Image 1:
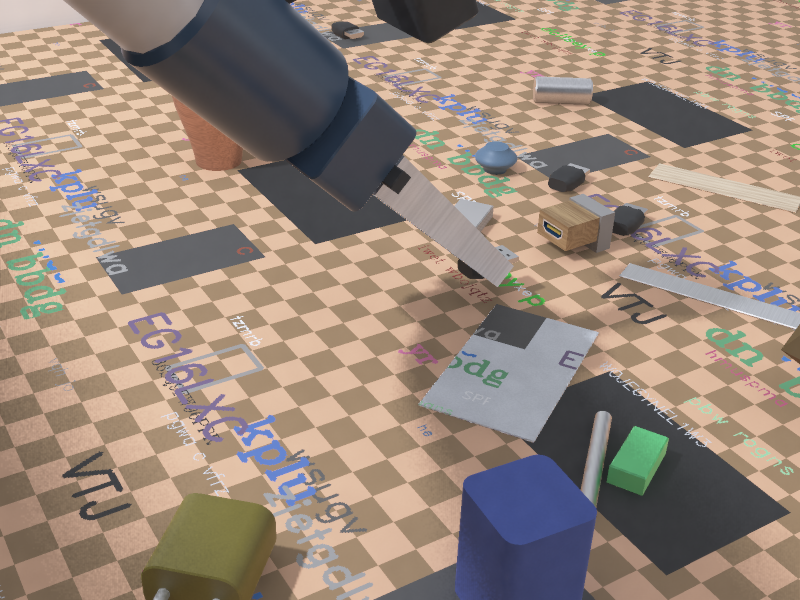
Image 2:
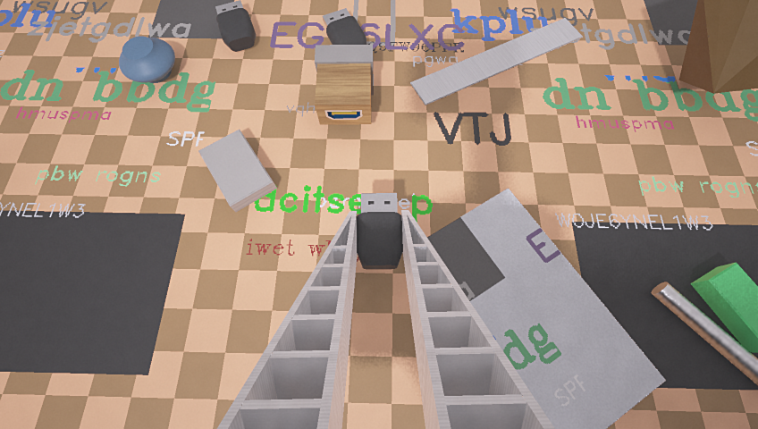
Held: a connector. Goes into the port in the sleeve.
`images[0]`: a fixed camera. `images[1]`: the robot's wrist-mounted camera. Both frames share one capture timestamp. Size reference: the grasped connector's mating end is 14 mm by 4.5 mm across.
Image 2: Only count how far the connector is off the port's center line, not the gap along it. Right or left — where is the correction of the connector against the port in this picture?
Left

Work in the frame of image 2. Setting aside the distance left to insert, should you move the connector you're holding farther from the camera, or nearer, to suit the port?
Farther

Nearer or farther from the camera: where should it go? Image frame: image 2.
farther
